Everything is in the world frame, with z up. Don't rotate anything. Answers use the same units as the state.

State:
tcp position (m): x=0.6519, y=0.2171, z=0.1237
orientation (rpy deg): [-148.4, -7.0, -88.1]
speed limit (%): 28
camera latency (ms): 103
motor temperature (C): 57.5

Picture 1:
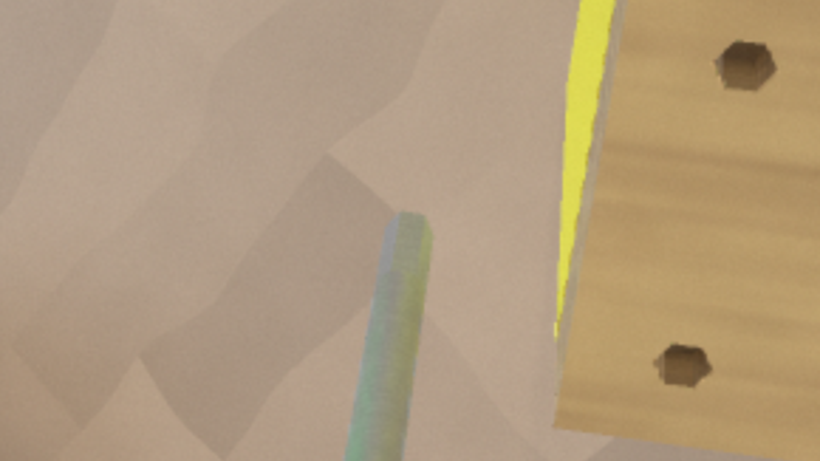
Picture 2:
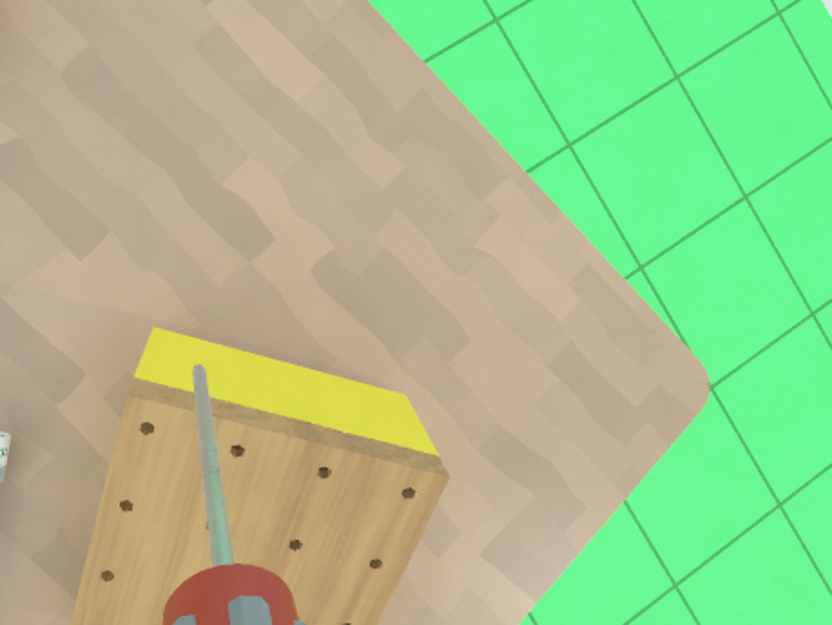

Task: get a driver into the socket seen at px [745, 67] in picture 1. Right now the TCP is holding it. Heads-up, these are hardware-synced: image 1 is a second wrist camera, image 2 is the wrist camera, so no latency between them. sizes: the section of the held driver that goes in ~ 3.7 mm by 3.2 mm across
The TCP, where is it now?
x=0.6519, y=0.2171, z=0.1237
